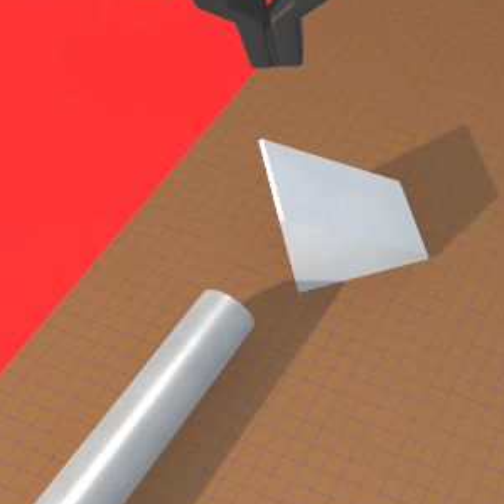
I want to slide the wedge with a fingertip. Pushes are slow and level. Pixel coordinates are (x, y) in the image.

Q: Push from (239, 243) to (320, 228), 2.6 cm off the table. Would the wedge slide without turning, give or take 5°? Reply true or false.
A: false
